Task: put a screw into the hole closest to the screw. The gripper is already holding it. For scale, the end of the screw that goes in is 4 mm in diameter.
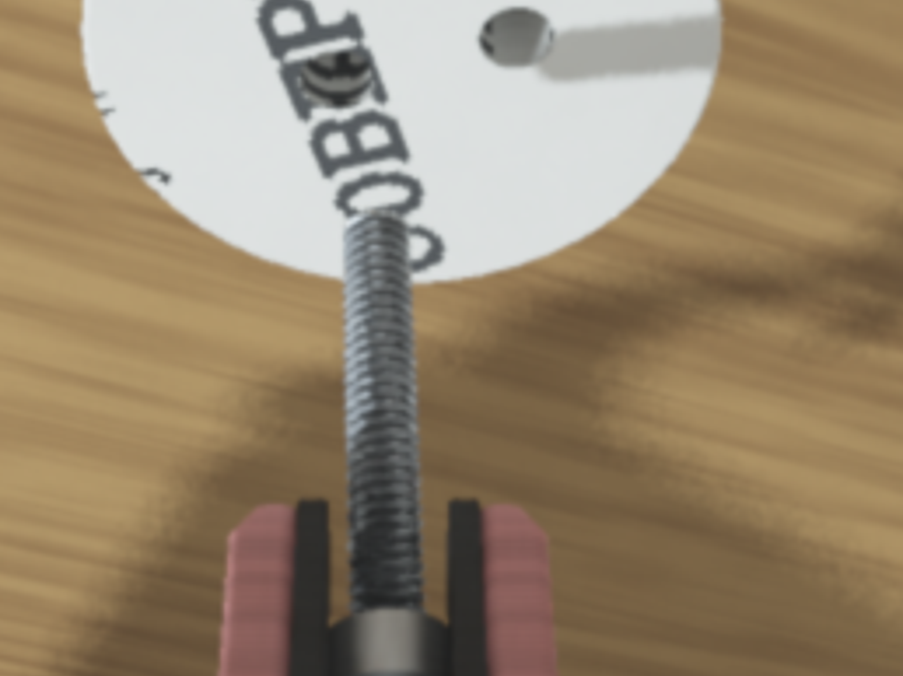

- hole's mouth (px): [337, 80]
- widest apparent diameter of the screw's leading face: 67 px
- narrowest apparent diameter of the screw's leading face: 38 px
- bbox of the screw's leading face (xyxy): [343, 208, 410, 246]
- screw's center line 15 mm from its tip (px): [383, 461]
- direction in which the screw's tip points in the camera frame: [-0.03, -0.85, 0.52]
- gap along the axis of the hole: 11.0 mm
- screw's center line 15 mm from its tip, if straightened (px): [375, 427]
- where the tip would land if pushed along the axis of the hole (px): [377, 104]
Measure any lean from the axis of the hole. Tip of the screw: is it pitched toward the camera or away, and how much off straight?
Toward, 12°
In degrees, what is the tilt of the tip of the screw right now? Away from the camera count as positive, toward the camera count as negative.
-12°
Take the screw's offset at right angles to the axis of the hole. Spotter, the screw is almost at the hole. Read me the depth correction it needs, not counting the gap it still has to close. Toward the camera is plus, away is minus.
+1.8 mm
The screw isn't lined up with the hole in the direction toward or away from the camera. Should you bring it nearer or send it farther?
Nearer
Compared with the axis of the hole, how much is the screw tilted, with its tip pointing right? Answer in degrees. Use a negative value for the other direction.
-2
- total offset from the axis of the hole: 3.1 mm
